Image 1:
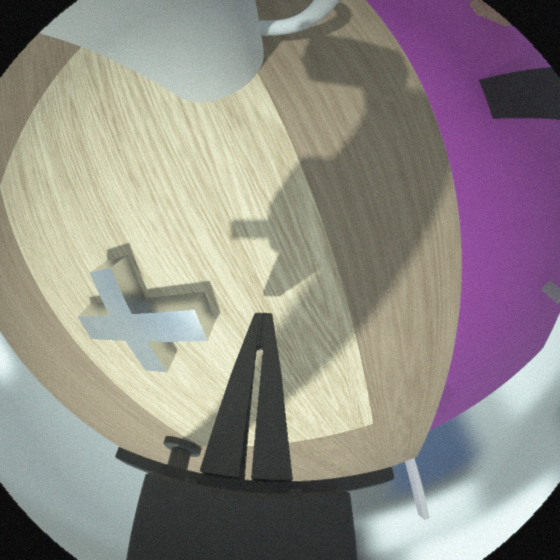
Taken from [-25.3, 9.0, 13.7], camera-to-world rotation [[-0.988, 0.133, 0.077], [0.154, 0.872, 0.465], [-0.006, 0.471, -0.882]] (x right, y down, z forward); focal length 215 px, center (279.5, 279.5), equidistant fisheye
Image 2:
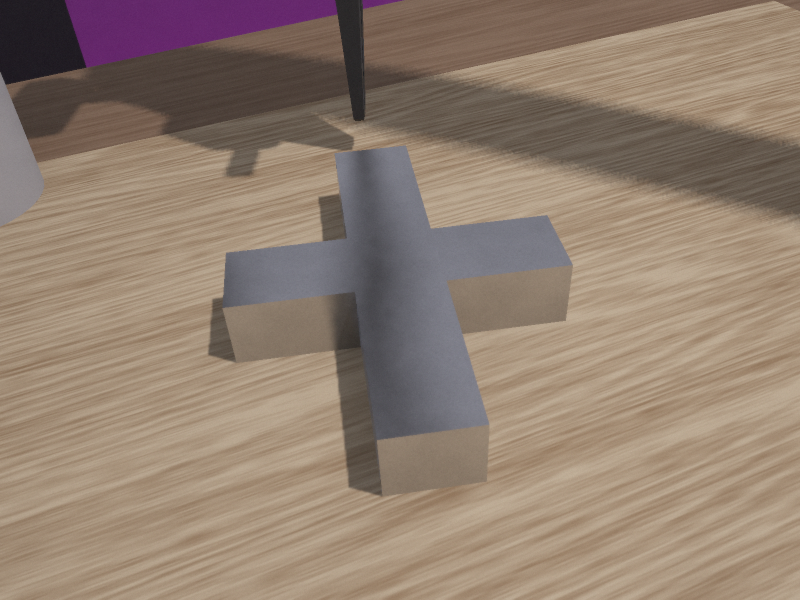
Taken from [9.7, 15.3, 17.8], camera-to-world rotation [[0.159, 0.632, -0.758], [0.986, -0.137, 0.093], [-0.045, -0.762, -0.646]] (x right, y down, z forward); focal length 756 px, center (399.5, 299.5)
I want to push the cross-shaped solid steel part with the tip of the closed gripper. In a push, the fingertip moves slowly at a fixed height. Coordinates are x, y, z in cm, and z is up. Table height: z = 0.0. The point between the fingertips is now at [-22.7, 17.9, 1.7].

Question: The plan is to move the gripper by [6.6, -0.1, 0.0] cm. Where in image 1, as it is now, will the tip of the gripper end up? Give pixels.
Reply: [181, 320]

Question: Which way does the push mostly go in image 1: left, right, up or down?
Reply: left

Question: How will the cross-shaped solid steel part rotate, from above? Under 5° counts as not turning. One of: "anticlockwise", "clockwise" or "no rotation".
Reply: no rotation
